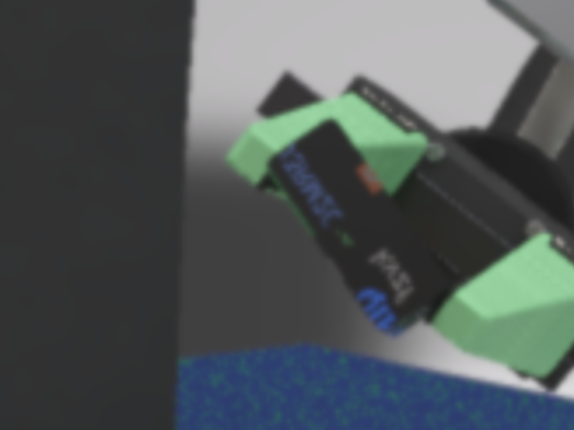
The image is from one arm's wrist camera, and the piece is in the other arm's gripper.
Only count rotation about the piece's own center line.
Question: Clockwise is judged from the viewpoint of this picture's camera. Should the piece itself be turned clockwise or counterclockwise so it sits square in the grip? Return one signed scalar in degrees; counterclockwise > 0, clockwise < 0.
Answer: 17
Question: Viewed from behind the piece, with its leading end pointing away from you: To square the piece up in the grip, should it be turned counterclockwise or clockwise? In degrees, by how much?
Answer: 17 degrees clockwise
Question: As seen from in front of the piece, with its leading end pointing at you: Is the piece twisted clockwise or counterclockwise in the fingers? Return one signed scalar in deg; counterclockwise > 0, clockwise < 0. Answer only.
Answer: -17
